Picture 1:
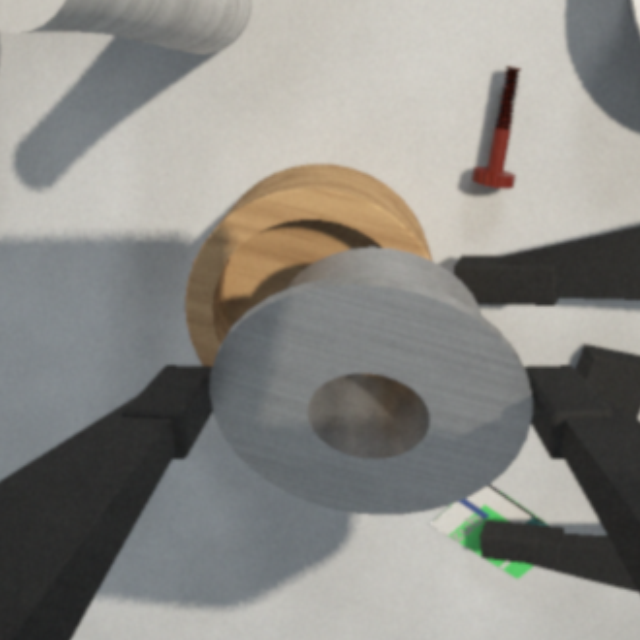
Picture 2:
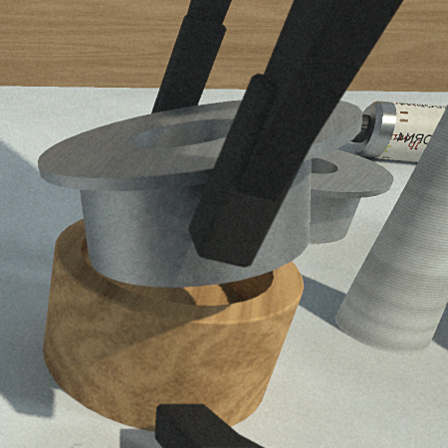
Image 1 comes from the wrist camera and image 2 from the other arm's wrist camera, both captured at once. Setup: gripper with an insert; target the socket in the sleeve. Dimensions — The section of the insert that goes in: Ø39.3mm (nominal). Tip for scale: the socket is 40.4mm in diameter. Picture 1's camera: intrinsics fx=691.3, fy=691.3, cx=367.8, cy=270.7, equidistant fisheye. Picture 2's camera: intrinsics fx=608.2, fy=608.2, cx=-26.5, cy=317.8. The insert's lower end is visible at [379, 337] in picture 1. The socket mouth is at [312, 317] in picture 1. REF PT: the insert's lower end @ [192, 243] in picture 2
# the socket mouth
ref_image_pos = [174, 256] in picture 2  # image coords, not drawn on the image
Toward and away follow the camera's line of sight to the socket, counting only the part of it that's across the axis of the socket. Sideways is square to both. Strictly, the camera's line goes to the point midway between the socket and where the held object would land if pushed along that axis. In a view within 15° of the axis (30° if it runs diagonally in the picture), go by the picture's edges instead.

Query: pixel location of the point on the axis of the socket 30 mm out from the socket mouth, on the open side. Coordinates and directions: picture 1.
[298, 390]

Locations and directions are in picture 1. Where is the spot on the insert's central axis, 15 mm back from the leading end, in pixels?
[371, 393]

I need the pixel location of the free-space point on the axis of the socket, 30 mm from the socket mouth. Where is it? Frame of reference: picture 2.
[207, 116]

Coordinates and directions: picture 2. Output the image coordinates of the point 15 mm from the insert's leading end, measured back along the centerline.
[187, 166]

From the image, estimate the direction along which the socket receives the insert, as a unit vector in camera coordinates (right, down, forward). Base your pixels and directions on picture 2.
[-0.03, 0.84, 0.55]

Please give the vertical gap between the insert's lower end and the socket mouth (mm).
9

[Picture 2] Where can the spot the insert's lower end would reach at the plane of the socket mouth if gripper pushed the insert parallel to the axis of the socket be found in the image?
[182, 286]

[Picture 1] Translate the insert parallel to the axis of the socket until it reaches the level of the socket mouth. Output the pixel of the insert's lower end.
[378, 318]

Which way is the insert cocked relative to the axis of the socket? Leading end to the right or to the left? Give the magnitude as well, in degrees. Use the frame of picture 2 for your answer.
16° right

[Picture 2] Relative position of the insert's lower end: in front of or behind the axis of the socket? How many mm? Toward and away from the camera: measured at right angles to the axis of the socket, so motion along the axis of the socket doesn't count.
13 mm in front

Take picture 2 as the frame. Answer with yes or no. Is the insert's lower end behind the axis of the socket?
no

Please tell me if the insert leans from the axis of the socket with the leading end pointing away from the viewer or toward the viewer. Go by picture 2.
toward

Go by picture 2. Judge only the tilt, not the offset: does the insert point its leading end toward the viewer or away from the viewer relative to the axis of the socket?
toward

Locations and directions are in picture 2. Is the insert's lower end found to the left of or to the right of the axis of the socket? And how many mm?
3 mm right

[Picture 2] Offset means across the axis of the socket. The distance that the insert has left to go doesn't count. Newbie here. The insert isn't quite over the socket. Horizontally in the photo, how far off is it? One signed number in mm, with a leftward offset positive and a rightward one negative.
-3 mm

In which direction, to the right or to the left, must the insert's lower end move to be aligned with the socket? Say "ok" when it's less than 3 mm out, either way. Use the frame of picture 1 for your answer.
left
